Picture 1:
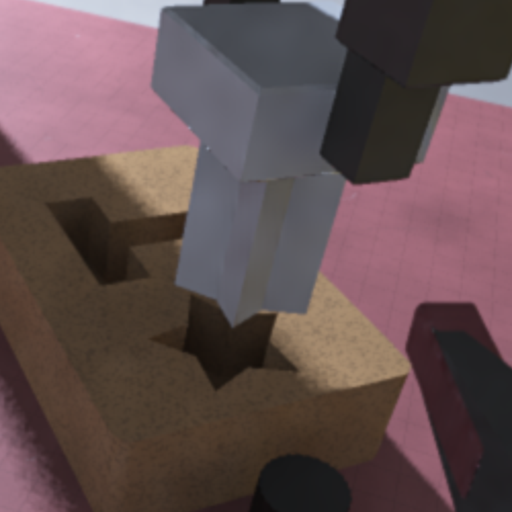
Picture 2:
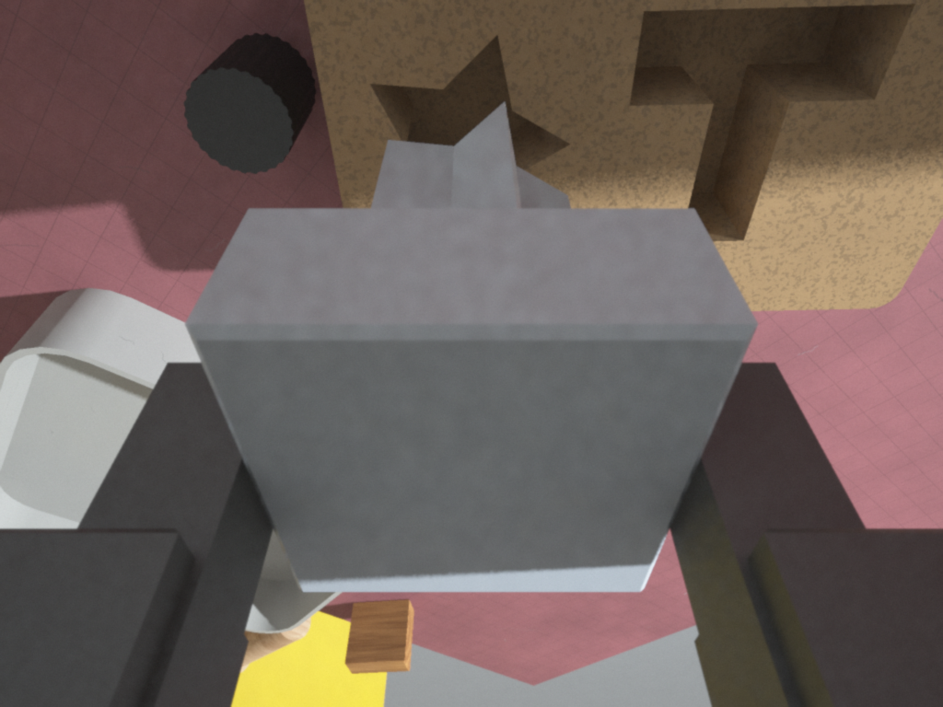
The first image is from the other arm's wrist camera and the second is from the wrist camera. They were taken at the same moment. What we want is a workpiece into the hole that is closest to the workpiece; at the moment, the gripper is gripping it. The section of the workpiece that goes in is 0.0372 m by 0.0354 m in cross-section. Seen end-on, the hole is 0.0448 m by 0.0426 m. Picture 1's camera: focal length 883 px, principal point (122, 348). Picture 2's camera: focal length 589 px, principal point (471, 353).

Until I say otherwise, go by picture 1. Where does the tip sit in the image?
(242, 287)

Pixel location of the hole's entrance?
(226, 340)

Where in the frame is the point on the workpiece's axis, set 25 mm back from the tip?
(260, 211)

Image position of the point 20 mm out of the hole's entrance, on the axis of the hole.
(238, 284)

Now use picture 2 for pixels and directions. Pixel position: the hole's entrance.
(464, 146)

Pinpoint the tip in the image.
(471, 195)

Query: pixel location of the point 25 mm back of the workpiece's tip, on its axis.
(471, 265)

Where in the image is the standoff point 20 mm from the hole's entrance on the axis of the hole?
(463, 188)

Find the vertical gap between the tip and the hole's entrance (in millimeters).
17.3

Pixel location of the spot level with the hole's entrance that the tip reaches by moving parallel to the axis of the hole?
(471, 158)

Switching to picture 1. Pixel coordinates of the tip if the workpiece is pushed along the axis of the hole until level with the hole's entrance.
(232, 335)

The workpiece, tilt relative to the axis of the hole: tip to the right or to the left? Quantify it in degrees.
1 degree left

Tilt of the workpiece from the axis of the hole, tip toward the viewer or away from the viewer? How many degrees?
0 degrees

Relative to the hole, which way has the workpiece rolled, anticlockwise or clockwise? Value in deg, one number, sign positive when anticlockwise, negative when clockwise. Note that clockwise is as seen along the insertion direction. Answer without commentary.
-1

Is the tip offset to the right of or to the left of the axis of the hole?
Right

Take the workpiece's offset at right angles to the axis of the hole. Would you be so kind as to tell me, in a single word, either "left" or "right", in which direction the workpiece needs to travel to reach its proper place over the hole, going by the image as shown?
left

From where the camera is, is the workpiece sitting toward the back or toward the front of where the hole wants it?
back

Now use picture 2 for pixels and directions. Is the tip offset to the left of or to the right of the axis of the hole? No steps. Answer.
Right
